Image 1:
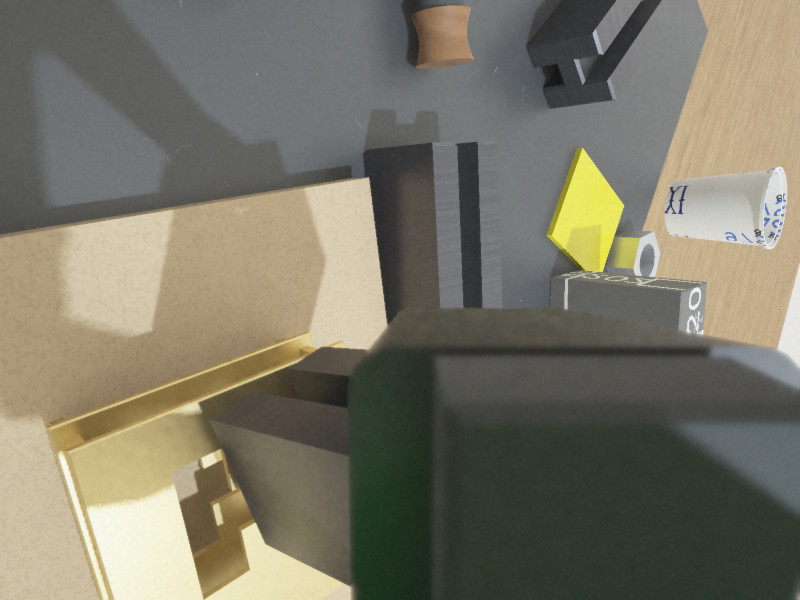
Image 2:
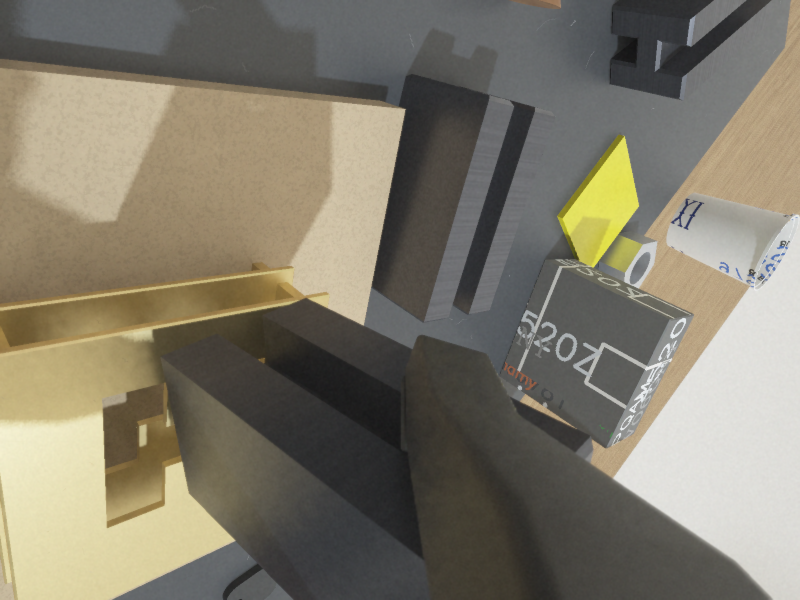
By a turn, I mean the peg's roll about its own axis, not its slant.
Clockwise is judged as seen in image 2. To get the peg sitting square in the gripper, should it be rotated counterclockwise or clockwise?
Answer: Clockwise
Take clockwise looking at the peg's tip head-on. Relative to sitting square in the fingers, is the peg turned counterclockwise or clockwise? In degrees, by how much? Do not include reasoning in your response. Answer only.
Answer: Clockwise, 17°
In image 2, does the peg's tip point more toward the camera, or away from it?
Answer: Away
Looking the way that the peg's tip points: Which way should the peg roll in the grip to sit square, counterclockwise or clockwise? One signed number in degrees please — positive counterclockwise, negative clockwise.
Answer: -17
